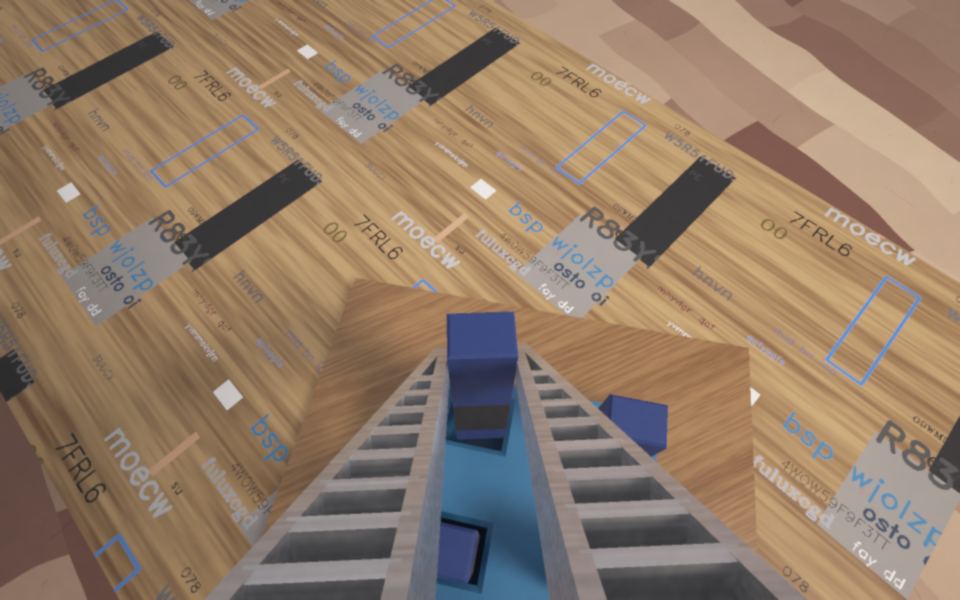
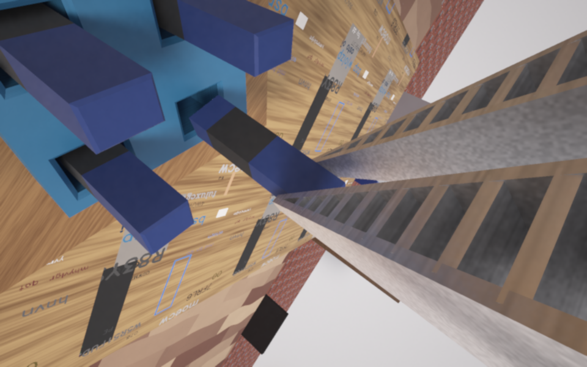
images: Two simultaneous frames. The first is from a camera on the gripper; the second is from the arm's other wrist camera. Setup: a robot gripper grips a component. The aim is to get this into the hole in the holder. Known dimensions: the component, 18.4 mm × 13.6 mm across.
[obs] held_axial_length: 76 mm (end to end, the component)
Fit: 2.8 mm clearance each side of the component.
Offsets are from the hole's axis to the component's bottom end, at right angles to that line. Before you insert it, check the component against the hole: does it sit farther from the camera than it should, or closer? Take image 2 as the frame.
Closer
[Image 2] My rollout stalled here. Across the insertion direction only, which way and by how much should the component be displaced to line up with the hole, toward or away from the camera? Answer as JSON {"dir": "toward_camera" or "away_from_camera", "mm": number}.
{"dir": "away_from_camera", "mm": 2.1}
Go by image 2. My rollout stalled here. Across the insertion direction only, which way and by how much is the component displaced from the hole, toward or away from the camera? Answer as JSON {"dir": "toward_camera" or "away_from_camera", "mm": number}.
{"dir": "toward_camera", "mm": 2.1}
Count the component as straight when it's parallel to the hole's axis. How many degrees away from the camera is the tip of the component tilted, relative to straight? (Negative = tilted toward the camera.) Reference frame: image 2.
-4°
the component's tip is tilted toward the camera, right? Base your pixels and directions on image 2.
yes
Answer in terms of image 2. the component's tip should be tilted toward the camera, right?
no
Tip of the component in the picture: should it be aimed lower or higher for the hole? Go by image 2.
lower
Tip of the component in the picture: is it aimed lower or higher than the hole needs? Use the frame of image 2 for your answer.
higher
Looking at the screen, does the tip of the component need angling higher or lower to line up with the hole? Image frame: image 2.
Lower
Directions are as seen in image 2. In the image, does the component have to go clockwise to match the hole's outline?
Yes.
